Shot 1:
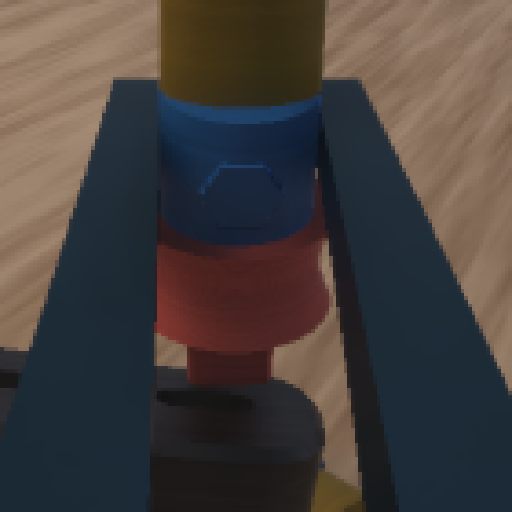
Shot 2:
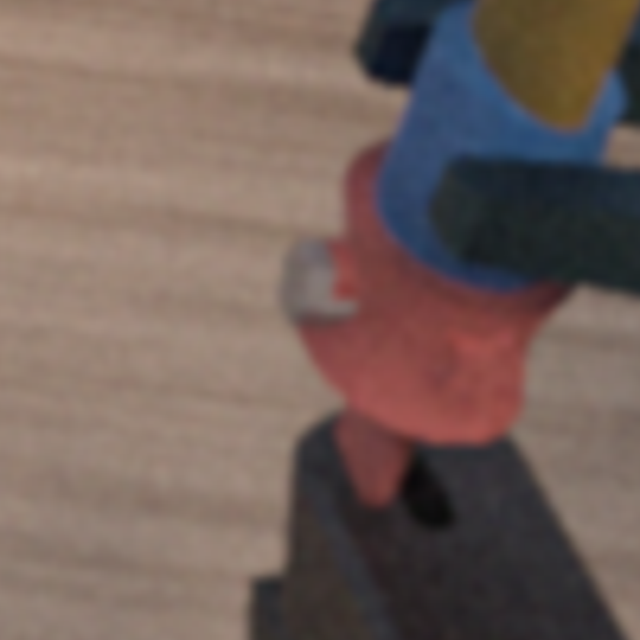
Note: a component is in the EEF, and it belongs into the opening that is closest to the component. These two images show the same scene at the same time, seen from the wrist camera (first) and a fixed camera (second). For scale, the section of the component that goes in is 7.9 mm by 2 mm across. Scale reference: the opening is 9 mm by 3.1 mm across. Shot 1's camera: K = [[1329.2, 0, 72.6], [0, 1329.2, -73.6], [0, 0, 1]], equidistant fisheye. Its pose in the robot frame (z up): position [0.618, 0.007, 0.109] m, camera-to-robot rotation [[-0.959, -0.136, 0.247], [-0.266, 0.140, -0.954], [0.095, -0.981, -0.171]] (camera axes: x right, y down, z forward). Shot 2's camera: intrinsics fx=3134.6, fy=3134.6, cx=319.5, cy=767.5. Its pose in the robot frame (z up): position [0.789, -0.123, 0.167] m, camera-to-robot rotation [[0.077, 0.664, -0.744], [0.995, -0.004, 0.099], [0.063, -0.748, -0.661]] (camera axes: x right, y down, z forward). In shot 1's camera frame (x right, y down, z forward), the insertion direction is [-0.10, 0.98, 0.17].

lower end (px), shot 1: [228, 378]
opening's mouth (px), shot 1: [205, 400]
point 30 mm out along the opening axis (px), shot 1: [251, 81]
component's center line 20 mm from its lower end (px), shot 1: [236, 199]
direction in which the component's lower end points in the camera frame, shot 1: [0.03, 0.92, 0.38]
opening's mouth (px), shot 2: [419, 488]
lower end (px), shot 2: [361, 466]
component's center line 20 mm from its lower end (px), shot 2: [467, 214]
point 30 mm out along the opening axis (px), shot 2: [463, 66]
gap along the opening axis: 0.7 mm
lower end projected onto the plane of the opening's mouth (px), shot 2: [360, 475]
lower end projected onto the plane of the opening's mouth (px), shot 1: [227, 384]
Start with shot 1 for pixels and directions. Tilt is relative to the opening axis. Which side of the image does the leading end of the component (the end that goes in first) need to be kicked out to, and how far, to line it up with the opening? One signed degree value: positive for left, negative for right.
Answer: 5°
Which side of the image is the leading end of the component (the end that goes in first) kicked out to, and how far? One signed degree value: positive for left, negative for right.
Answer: -5°
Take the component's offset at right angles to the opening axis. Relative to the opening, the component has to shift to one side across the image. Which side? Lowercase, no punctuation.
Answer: left
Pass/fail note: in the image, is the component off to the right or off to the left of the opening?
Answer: Off to the right
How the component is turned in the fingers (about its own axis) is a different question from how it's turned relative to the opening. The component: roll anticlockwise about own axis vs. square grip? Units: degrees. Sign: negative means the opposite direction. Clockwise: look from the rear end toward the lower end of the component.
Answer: 0
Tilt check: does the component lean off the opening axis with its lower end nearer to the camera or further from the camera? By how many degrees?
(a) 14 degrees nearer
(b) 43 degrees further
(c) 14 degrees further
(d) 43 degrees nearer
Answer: c
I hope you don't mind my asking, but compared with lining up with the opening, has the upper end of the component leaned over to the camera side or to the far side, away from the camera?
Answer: Camera side
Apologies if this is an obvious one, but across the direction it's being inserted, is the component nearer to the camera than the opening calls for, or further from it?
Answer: further
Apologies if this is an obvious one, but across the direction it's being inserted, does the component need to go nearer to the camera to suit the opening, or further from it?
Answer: nearer
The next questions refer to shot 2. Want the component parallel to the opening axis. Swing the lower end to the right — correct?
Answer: yes
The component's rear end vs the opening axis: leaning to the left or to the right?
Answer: right
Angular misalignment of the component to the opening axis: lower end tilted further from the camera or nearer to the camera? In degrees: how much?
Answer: 1 degree further
